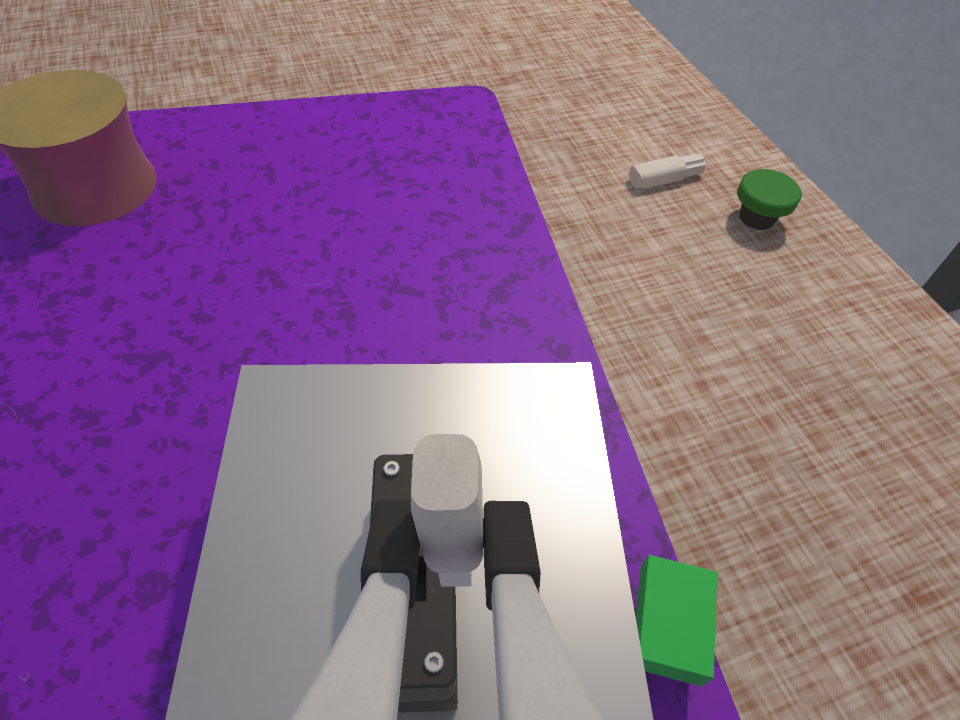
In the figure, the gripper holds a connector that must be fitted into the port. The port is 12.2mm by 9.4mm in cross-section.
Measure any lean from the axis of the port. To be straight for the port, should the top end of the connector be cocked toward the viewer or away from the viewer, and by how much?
Away from the viewer, 3°

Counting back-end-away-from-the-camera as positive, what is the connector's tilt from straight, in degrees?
-3 degrees

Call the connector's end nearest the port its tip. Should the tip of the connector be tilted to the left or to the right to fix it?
The tip should be tilted to the left.

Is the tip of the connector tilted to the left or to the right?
The tip is tilted to the right.

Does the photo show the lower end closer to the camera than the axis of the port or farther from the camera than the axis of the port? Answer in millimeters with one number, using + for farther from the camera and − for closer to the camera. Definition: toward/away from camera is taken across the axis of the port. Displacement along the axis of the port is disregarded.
-7

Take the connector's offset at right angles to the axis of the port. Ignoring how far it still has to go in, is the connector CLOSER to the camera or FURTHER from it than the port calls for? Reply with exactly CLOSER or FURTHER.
CLOSER

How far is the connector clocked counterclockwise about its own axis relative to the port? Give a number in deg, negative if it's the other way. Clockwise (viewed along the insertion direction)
-2

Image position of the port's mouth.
(412, 578)

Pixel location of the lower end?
(456, 559)

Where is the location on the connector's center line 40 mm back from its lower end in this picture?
(447, 488)

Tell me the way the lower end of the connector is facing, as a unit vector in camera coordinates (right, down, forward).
[0.01, 0.56, 0.83]

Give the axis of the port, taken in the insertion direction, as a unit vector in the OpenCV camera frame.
[-0.04, 0.60, 0.80]

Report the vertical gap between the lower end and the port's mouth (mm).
31 mm

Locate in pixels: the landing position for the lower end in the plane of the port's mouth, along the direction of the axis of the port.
(455, 604)
